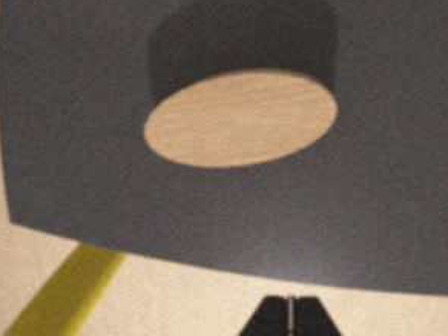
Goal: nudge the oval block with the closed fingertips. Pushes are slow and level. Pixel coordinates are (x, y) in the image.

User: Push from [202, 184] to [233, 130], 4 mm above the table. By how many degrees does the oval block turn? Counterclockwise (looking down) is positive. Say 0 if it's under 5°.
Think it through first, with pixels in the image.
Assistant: In the image, it goes mostly up.
The center of mass is at [239, 116].
The push's line passes through the center of mass.
Pushing up, through the center of mass, slides it with almost no turn.
Answer: 0
